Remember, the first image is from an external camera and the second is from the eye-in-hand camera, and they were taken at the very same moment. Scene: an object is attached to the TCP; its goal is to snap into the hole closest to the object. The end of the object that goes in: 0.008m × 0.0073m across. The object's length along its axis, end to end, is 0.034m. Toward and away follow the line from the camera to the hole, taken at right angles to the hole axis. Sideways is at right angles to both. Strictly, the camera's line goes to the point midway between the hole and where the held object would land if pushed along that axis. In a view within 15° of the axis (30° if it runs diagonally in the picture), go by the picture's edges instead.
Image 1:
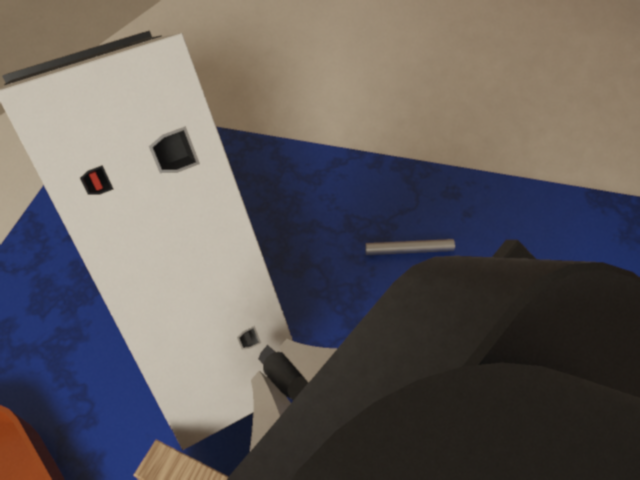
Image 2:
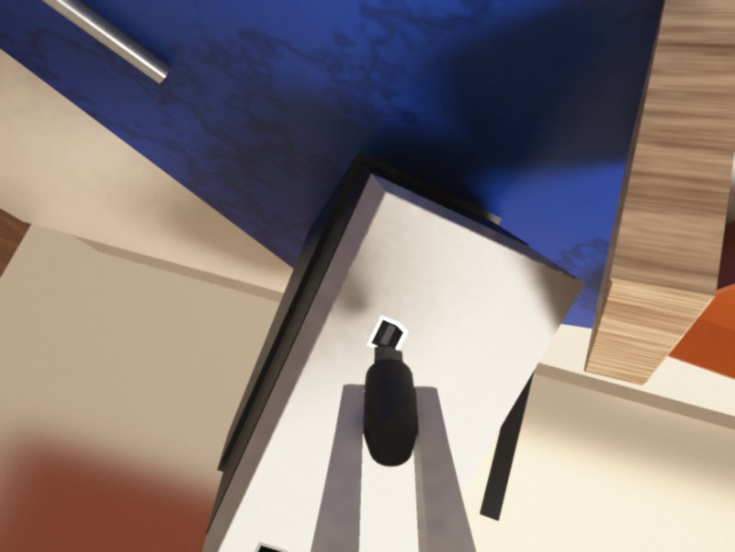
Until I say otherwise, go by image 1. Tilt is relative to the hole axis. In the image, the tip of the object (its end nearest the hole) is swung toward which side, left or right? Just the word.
left
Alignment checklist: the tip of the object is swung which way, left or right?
left
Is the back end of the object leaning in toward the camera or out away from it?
toward
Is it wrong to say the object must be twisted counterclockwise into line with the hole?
Yes
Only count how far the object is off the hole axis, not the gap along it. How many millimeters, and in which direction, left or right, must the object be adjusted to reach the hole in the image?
2.5 mm, left
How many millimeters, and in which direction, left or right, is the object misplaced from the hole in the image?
2.5 mm, right
